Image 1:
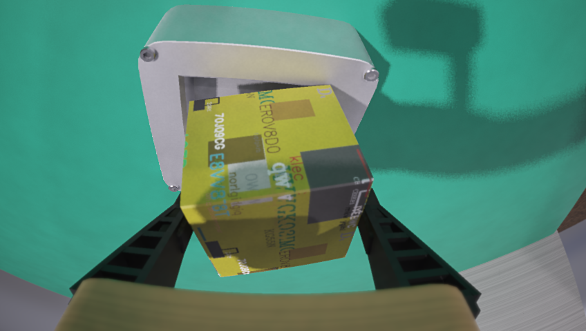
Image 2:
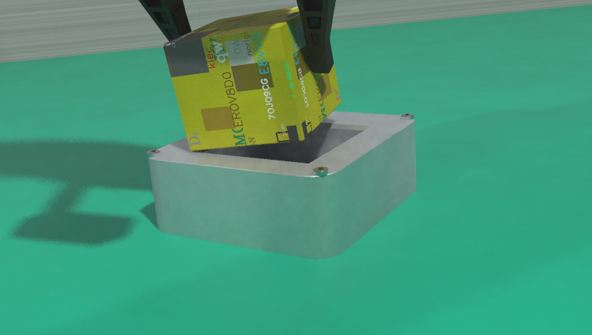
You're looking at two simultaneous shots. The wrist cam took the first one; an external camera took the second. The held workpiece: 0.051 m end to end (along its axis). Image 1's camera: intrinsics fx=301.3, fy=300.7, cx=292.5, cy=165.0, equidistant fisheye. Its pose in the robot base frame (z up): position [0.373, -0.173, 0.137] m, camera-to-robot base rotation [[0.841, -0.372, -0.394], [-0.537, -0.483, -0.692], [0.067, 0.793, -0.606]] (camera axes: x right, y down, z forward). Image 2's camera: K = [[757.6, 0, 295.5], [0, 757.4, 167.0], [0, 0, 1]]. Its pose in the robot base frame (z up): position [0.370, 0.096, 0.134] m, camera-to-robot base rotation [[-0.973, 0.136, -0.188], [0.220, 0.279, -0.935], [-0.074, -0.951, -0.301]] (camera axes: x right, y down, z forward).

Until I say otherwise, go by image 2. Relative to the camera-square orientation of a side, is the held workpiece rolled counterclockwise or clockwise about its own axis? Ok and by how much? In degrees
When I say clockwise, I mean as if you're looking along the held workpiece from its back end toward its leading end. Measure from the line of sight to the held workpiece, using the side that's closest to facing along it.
26 deg clockwise
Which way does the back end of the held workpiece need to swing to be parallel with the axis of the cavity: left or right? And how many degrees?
7 deg right
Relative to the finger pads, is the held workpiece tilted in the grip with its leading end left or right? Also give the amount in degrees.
10 deg right
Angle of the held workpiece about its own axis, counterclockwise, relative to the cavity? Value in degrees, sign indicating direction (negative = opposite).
10
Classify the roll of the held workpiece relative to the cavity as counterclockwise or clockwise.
Counterclockwise
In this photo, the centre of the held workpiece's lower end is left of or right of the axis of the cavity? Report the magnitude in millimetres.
7 mm left
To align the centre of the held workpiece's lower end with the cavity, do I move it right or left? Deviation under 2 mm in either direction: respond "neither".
Right
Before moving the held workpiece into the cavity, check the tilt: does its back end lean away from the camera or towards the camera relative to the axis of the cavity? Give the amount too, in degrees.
1 deg towards
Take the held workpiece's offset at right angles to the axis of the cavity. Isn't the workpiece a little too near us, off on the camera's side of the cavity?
No
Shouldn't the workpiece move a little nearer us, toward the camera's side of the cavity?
Yes
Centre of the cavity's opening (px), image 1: [249, 133]
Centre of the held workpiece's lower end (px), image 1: [264, 141]
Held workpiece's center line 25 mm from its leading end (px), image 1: [271, 183]
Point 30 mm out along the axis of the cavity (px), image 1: [247, 185]
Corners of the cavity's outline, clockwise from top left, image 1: [183, 79], [325, 91], [298, 173], [192, 167]
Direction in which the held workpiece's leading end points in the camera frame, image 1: [-0.18, -0.74, 0.64]
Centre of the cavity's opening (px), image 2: [283, 138]
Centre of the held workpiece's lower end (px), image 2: [268, 126]
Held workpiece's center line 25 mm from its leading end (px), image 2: [257, 76]
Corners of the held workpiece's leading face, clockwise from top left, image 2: [190, 151], [240, 114], [341, 103], [303, 141]
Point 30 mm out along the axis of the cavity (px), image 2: [278, 77]
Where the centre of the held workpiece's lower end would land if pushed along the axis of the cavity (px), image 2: [269, 138]
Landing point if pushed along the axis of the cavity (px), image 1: [264, 132]
